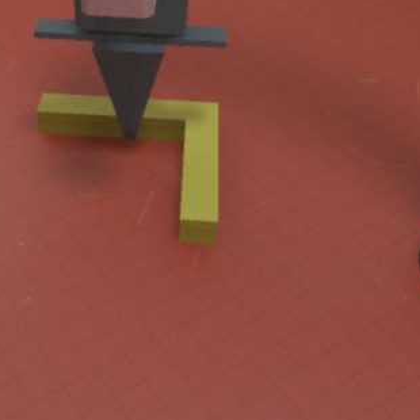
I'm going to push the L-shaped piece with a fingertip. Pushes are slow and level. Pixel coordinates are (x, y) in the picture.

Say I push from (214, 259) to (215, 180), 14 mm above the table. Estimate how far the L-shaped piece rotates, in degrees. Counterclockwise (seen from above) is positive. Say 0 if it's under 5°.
12
